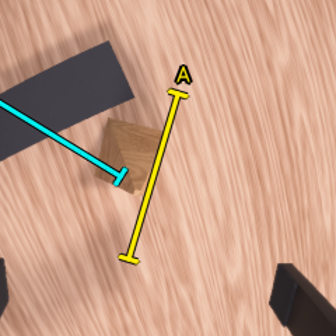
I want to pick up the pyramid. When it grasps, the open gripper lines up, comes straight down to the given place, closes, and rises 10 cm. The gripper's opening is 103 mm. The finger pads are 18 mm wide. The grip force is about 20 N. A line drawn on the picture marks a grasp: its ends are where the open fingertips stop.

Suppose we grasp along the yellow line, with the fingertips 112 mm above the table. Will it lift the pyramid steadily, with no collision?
Yes.
